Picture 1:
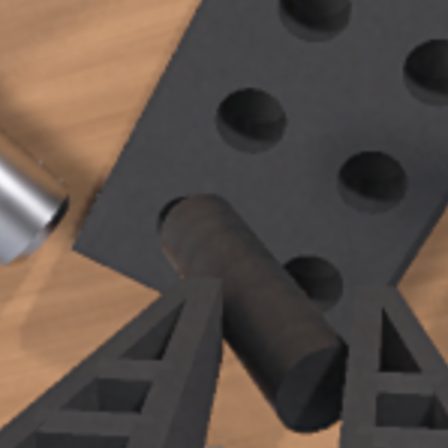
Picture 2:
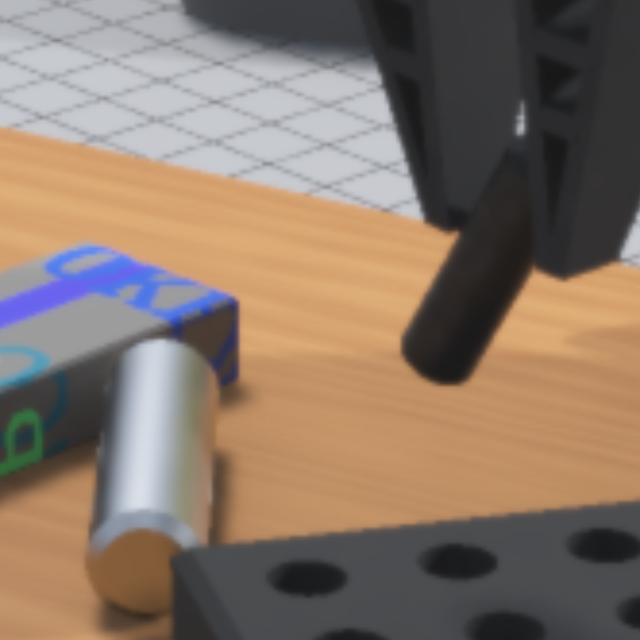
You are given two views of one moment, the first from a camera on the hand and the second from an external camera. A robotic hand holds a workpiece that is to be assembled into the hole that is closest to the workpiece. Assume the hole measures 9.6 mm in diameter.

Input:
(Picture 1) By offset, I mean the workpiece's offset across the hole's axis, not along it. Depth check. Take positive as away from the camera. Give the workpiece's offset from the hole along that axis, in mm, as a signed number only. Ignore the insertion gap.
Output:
+2.1

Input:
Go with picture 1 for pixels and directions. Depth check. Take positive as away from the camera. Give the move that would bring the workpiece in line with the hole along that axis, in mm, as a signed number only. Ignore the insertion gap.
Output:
-2.1

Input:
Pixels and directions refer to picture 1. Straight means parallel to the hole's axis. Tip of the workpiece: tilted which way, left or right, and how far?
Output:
29° to the left

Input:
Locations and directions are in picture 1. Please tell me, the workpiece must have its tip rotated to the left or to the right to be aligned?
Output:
To the right.

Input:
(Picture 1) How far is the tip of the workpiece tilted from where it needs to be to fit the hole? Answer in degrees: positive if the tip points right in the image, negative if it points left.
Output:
-29°

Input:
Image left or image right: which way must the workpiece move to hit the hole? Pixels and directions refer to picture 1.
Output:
Image right

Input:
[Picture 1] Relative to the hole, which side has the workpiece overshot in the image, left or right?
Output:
Left
